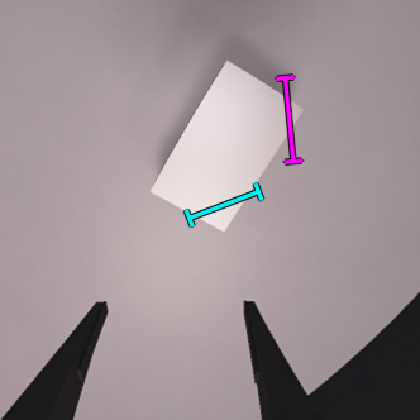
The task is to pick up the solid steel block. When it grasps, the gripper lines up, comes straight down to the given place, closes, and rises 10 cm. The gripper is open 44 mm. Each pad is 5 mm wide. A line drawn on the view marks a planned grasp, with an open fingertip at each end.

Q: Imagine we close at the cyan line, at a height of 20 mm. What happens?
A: It slips out as the fingers close.
